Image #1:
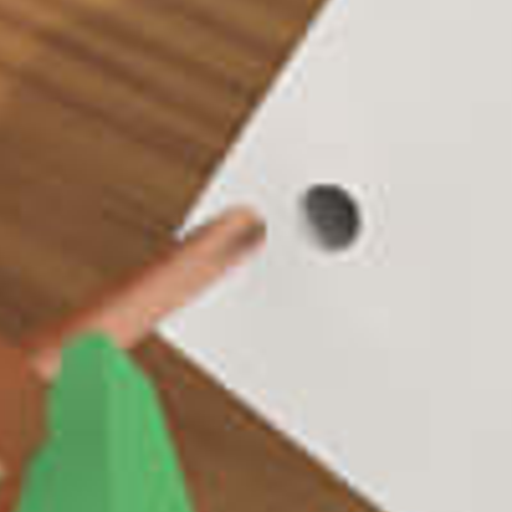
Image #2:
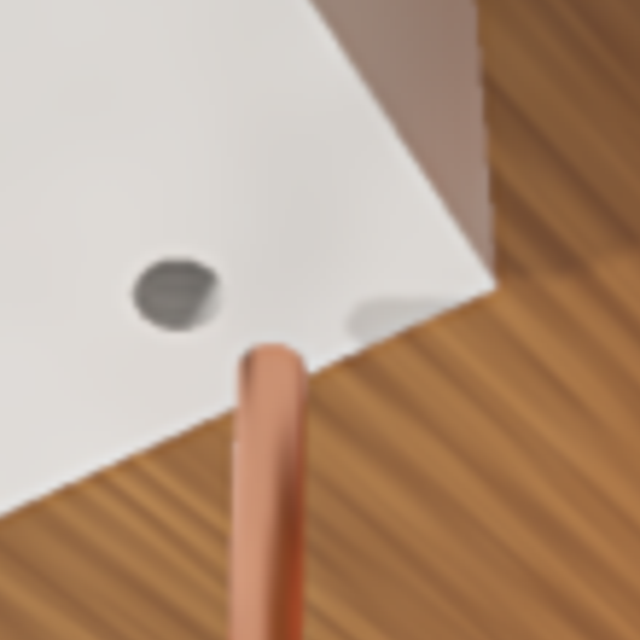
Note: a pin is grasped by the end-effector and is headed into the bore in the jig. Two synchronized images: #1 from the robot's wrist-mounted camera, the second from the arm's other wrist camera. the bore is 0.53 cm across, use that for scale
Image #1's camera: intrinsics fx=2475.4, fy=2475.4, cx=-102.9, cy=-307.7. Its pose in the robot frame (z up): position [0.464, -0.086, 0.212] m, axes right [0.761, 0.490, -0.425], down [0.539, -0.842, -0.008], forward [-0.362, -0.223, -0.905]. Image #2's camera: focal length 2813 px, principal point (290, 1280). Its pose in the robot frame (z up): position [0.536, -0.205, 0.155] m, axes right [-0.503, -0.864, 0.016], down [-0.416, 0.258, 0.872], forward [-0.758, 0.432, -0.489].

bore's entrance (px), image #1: (327, 218)
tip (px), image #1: (241, 231)
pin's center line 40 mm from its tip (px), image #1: (61, 355)
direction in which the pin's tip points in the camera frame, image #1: [0.40, 0.01, 0.92]
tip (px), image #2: (271, 370)
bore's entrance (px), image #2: (178, 295)
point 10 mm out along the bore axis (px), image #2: (177, 423)
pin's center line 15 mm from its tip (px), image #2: (267, 567)
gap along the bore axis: 4.0 mm
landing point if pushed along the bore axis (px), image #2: (270, 320)
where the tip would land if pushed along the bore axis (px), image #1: (257, 221)
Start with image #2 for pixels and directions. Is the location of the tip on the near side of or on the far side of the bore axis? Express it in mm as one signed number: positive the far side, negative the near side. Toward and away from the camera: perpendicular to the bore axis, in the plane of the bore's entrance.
1.8
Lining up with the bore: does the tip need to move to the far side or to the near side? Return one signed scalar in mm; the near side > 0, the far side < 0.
1.8
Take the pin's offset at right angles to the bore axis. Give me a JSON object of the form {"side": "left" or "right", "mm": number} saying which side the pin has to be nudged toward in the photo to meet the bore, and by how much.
{"side": "left", "mm": 5.2}
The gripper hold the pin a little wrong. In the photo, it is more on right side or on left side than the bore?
Right side
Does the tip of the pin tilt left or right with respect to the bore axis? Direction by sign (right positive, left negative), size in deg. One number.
2
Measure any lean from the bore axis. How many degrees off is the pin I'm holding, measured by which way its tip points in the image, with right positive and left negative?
2°
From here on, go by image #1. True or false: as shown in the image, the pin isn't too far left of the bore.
False
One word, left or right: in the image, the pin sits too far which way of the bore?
left
